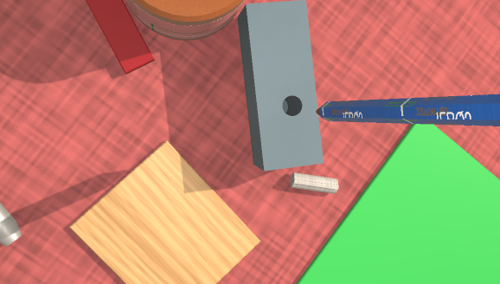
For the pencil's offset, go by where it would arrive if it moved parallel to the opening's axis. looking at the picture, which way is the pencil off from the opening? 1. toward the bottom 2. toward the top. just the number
1

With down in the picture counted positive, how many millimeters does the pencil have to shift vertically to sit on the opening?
-3.1 mm

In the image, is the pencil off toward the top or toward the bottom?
Bottom

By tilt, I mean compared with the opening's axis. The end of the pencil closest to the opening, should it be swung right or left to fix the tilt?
It should be swung right.

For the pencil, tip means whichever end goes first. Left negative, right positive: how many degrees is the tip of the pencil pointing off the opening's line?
-11°

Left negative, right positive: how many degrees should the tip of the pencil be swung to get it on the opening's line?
11°

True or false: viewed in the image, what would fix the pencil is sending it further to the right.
False
